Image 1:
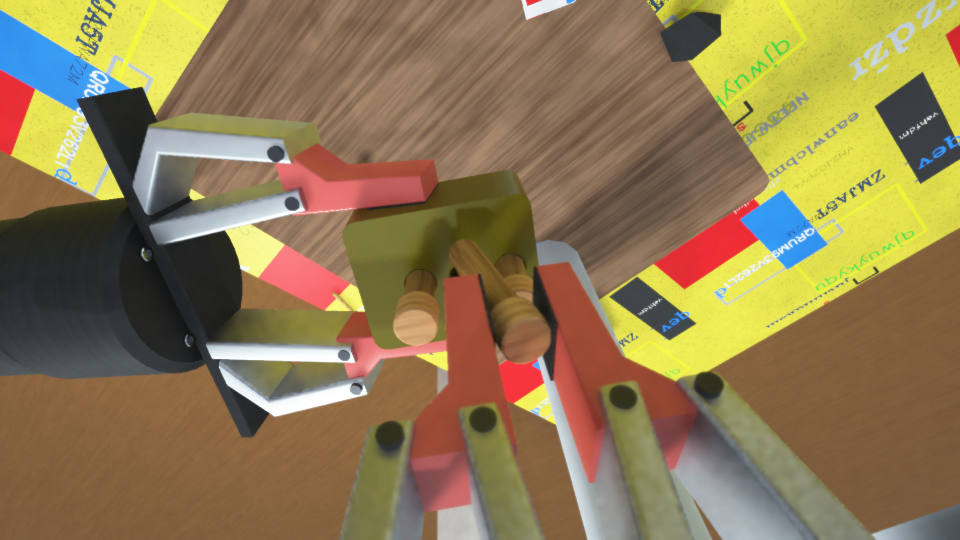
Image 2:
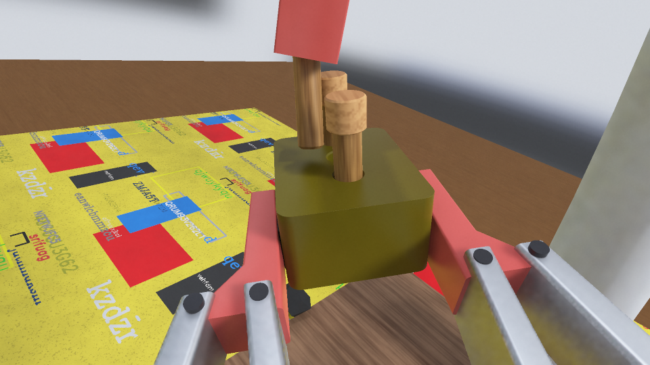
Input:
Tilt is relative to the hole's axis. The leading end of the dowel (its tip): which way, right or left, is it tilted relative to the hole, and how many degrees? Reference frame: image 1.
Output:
Left, 15°

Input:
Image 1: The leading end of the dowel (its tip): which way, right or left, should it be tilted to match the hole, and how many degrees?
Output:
Right, 15°

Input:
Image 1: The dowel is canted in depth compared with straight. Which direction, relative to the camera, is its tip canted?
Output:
Toward the camera

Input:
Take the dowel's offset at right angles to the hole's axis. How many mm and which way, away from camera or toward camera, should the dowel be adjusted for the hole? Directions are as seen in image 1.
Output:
9.8 mm away from the camera.

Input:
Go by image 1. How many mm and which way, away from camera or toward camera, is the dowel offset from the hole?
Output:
9.8 mm toward the camera.

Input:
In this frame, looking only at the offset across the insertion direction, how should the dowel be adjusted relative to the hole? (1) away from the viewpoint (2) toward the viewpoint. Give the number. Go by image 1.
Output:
1
